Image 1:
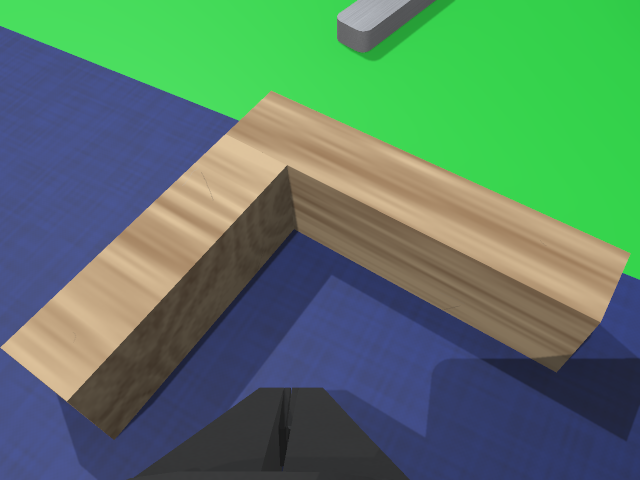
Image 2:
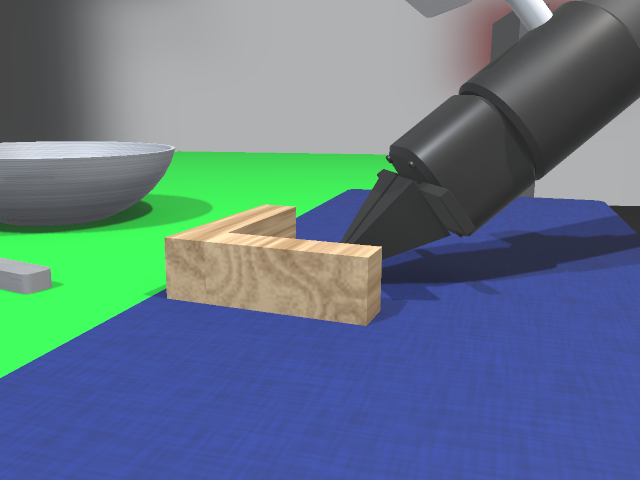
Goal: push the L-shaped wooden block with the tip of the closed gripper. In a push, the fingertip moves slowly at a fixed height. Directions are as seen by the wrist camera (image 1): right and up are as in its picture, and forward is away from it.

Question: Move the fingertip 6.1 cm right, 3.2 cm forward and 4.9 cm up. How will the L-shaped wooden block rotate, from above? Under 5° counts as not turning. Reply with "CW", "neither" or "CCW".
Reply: CCW

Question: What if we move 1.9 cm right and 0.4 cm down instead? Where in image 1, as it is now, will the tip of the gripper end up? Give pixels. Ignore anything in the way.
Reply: (374, 424)

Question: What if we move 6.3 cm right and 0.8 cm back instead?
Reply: (572, 415)

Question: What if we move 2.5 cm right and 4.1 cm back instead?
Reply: (432, 479)

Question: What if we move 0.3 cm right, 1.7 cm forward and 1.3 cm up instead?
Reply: (306, 339)
